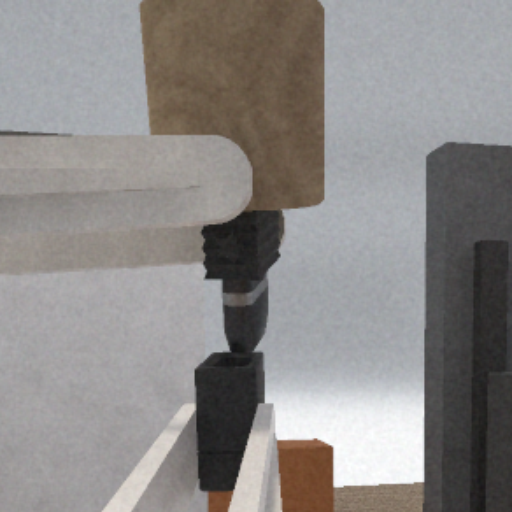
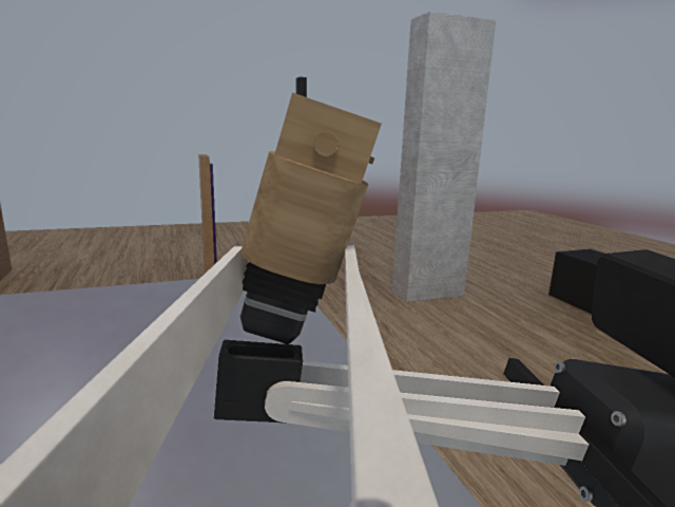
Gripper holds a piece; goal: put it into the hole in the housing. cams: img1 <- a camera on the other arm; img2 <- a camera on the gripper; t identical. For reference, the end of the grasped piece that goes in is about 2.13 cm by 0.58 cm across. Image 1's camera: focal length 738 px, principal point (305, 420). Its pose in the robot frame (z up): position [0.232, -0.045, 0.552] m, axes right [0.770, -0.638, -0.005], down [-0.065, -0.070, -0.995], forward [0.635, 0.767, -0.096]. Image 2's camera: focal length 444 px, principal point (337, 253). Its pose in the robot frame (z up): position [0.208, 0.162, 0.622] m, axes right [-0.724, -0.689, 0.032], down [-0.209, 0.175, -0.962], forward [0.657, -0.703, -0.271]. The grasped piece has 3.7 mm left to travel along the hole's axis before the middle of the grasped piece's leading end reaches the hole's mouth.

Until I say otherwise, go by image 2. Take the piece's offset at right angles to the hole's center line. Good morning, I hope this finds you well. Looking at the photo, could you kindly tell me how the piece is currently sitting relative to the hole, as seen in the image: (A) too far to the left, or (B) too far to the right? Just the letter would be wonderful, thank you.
B

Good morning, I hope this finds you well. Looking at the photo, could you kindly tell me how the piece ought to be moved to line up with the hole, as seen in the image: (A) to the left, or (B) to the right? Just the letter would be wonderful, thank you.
A

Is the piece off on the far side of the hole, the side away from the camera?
Yes

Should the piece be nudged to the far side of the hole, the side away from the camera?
No

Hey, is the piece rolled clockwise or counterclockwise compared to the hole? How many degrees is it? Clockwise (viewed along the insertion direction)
7 deg clockwise

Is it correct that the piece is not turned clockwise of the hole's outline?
No

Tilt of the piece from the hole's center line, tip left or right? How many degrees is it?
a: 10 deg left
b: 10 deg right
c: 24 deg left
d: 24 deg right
a

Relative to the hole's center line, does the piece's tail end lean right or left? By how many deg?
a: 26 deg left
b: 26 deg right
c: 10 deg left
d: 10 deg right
d
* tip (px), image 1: (248, 341)
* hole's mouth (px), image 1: (232, 359)
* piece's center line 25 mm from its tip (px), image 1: (243, 212)
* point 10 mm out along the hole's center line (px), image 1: (230, 309)
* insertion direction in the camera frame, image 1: [0.01, 0.98, 0.20]
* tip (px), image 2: (267, 335)
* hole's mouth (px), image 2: (262, 349)
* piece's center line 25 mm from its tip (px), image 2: (288, 267)
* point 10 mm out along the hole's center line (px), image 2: (265, 322)
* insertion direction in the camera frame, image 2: [-0.14, 0.96, 0.26]
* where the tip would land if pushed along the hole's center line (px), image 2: (266, 345)
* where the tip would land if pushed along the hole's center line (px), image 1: (248, 359)

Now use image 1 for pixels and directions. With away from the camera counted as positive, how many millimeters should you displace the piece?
1.4 mm

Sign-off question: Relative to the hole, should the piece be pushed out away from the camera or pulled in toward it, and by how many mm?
Out away from the camera, 1.4 mm

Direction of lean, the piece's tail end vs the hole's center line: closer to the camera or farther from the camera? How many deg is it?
10 deg closer

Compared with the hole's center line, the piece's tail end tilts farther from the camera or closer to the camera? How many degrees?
10 deg closer
